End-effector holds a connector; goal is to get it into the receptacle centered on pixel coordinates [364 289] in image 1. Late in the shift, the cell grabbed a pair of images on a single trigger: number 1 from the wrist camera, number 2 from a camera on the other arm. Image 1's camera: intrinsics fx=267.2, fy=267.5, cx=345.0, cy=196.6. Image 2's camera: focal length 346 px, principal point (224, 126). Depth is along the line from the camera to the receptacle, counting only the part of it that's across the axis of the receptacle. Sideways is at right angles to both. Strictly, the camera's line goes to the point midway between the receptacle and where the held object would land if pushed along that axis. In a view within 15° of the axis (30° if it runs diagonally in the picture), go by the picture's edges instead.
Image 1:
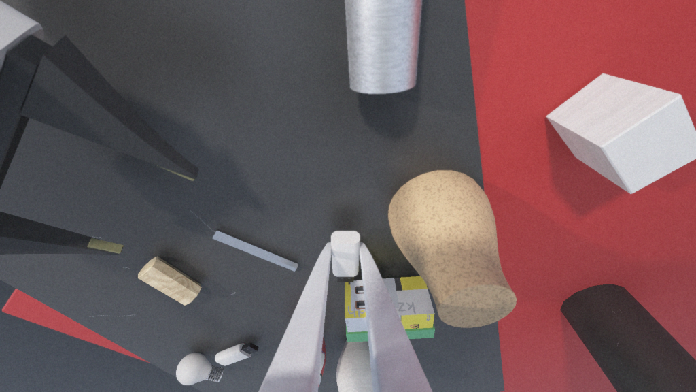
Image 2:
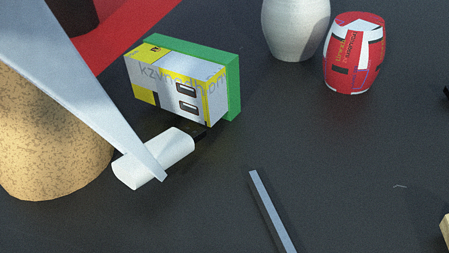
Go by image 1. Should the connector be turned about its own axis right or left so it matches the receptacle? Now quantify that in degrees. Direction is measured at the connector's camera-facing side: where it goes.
0 degrees
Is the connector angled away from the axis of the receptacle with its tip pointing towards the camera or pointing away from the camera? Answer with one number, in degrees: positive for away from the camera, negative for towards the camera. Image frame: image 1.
+7
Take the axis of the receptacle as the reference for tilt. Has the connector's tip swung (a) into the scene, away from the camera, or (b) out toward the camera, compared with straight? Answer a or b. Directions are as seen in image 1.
a
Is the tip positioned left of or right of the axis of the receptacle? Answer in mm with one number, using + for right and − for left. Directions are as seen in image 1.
-12.9
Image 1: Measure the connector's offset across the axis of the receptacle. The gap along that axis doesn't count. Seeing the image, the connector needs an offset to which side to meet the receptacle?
The right
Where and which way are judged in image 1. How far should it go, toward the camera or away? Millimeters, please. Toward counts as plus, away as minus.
+4.7 mm
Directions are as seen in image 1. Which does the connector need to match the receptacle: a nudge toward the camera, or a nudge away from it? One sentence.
It needs a nudge toward the camera.
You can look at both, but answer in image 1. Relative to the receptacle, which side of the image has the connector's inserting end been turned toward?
Left
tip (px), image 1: (345, 279)
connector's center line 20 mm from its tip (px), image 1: (345, 264)
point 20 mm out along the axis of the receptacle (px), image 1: (362, 272)
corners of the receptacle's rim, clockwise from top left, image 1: (355, 287), (372, 286), (373, 291), (356, 293)
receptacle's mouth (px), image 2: (188, 108)
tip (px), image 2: (198, 128)
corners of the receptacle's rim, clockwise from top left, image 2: (179, 101), (197, 107), (198, 114), (181, 108)
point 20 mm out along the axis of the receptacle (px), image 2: (166, 127)
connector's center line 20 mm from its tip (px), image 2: (171, 145)
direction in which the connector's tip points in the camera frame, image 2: [0.65, -0.43, 0.63]
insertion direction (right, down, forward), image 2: [0.55, -0.56, 0.61]
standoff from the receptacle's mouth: 8.8 mm
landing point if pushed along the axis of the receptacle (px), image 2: (208, 119)
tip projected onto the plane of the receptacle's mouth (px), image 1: (346, 286)
